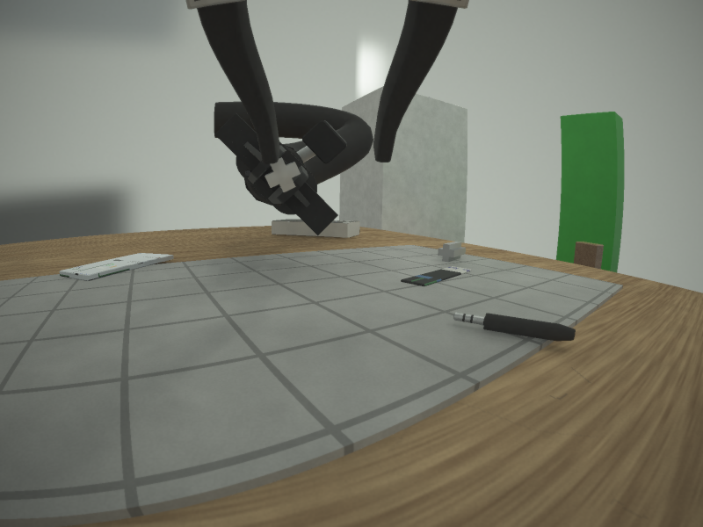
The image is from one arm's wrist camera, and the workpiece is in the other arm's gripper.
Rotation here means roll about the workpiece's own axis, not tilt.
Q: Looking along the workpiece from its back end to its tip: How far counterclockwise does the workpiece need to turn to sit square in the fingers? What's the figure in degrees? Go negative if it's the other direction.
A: -20
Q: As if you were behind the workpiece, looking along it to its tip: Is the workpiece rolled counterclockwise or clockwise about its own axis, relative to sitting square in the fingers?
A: counterclockwise
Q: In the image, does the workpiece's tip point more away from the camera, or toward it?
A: toward
